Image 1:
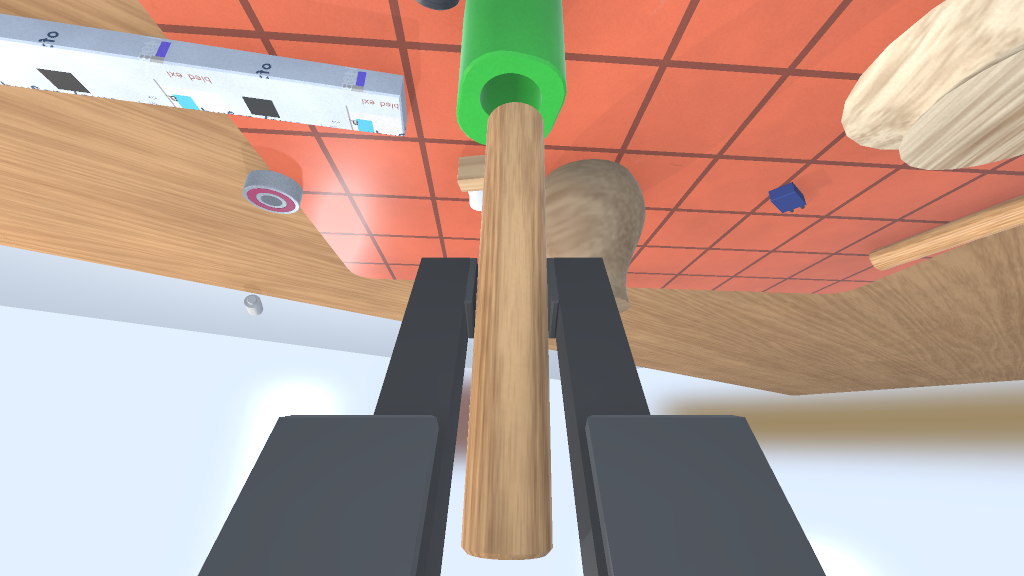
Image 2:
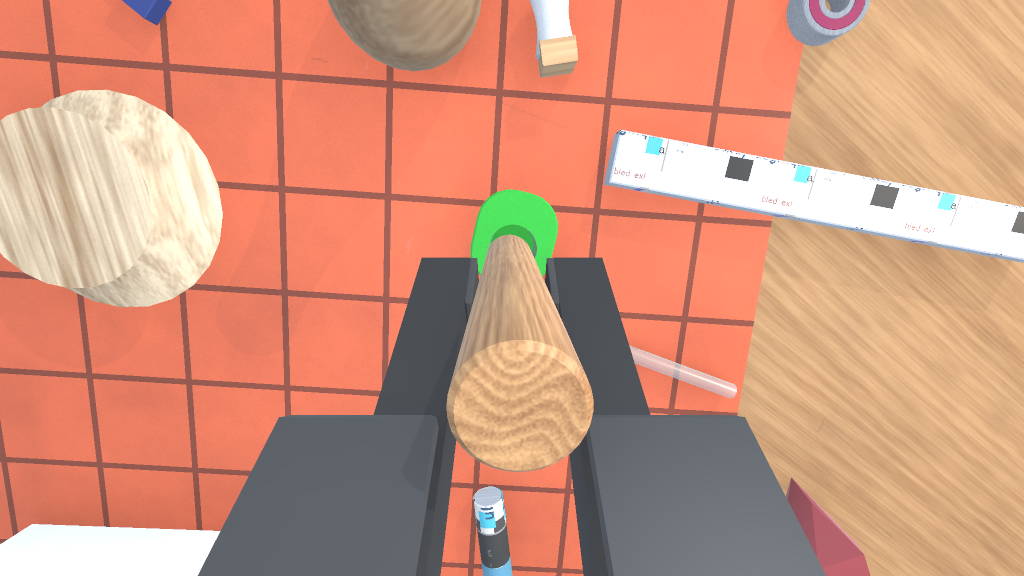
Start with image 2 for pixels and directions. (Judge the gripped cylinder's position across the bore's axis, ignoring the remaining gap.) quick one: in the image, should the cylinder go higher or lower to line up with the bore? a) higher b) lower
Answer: a
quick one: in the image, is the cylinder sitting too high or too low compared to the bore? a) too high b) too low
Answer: b
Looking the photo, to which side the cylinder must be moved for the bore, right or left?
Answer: Right
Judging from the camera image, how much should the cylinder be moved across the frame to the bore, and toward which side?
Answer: 1 mm toward the right
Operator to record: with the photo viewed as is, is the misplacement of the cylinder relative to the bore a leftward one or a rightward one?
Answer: Leftward
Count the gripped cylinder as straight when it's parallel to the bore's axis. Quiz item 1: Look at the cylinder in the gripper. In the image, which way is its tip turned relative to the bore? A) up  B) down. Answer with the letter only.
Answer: A
